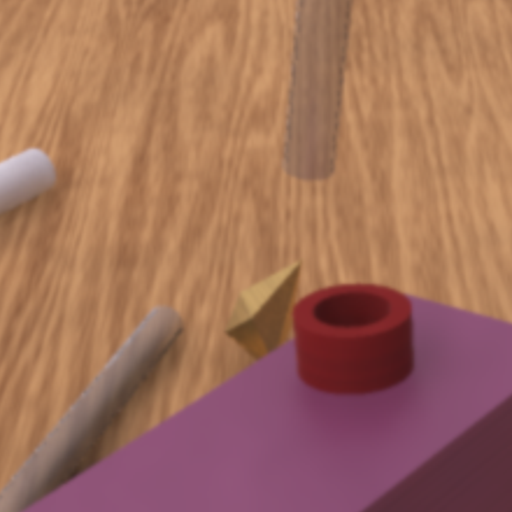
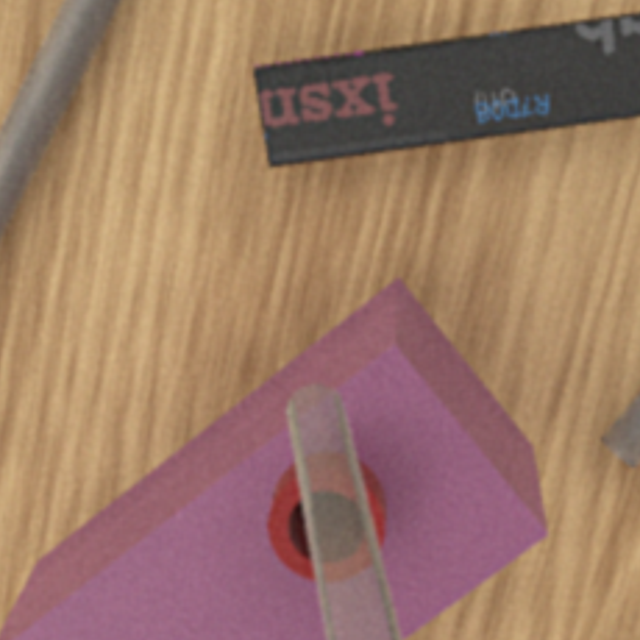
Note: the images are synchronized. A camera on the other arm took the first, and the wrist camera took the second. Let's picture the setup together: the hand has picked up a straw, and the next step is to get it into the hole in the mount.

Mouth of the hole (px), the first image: [352, 309]
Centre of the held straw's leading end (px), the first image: [308, 168]
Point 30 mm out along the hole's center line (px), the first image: [340, 126]
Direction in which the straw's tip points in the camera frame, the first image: [-0.10, 0.82, 0.56]
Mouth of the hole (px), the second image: [326, 527]
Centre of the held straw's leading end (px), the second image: [316, 411]
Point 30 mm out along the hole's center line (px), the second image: [316, 599]
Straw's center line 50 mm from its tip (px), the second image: [349, 569]
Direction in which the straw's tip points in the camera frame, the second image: [-0.14, -0.49, 0.86]
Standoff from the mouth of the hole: 14.6 mm
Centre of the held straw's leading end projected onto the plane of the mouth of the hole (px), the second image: [321, 384]
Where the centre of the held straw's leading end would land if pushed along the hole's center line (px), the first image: [314, 251]

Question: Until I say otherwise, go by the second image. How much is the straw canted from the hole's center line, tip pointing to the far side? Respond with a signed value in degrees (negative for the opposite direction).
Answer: -5

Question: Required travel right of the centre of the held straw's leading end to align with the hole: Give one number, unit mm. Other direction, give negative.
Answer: 4.4

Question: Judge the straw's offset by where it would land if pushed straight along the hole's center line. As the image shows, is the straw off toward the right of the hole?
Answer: No

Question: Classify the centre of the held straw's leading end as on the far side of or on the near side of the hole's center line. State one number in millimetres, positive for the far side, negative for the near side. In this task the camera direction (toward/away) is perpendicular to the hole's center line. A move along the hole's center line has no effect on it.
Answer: -22.8

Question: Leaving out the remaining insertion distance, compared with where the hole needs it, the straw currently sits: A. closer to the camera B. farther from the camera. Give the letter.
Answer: A

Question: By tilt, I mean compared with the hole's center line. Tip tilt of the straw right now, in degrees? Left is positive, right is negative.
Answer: +9°

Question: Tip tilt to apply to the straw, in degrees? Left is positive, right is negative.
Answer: -9°

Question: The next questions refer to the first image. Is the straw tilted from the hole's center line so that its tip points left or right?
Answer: Left

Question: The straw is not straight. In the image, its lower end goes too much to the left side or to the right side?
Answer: left
